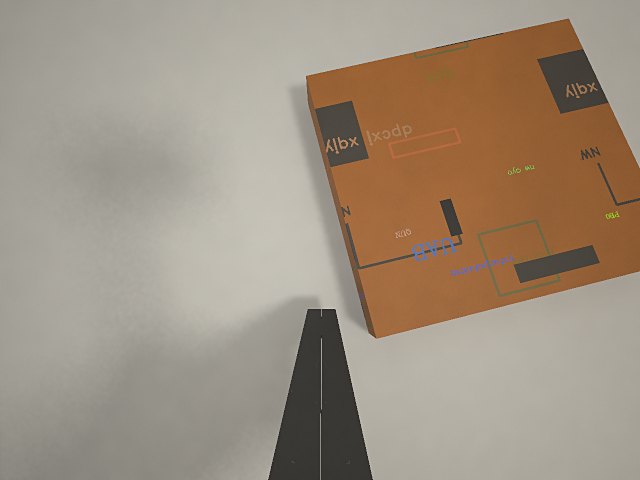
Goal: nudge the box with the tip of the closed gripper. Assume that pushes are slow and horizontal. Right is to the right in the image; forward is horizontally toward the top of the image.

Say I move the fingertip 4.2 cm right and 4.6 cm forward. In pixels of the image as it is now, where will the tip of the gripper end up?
(393, 234)

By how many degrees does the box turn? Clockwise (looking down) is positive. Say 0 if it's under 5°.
0
